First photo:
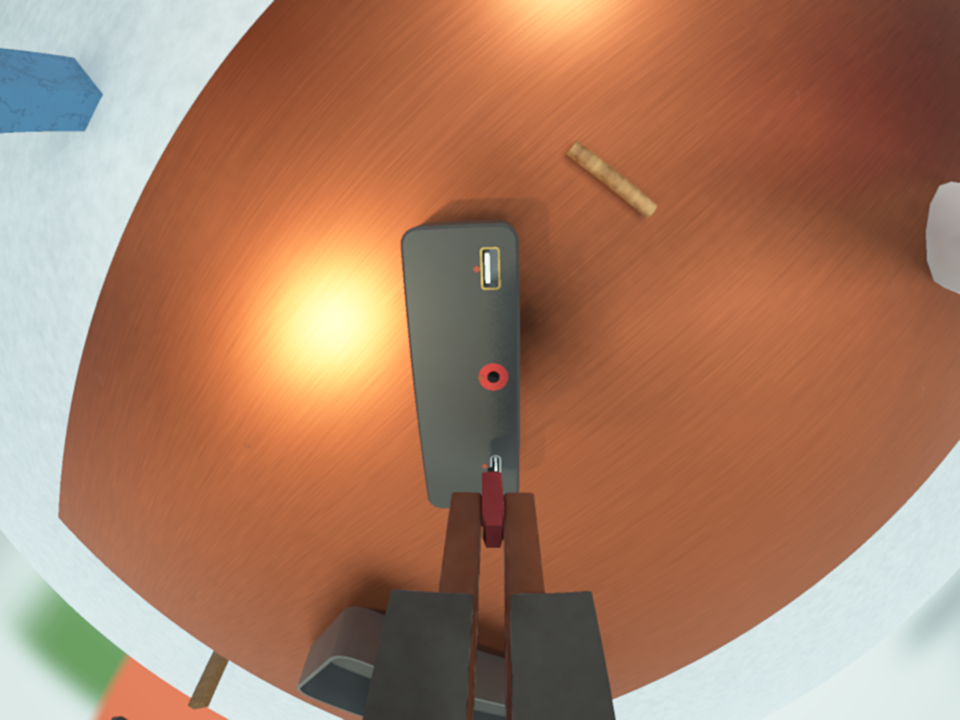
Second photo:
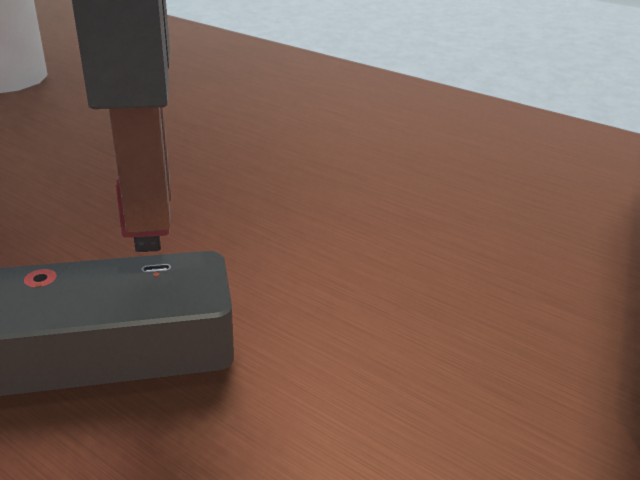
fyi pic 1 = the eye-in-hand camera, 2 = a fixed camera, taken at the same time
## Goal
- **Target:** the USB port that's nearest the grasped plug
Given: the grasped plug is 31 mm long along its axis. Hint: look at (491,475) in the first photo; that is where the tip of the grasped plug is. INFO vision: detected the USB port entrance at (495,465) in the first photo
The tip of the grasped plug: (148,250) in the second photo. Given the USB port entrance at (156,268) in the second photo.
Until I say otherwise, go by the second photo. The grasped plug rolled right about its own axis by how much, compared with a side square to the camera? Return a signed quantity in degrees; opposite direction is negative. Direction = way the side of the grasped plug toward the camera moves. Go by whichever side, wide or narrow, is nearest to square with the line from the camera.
-5

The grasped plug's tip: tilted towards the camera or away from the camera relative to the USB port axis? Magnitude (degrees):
towards, 2 deg

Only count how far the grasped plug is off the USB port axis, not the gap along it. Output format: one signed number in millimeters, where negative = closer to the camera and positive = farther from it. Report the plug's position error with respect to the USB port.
-2

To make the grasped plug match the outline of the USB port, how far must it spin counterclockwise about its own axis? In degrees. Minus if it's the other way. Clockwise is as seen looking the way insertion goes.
2
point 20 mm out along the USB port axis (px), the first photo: (495,499)
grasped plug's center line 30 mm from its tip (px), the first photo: (493,534)
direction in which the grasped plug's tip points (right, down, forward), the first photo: [-0.01, -0.38, 0.93]
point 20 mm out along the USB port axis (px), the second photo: (150,217)
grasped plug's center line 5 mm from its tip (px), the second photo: (146,237)
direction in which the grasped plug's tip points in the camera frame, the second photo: [-0.04, 0.86, 0.51]
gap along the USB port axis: 9 mm
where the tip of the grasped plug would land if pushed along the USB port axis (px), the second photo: (150,271)
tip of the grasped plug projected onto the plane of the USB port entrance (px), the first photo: (491,461)

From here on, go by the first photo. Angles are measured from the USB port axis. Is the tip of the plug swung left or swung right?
It's swung left.
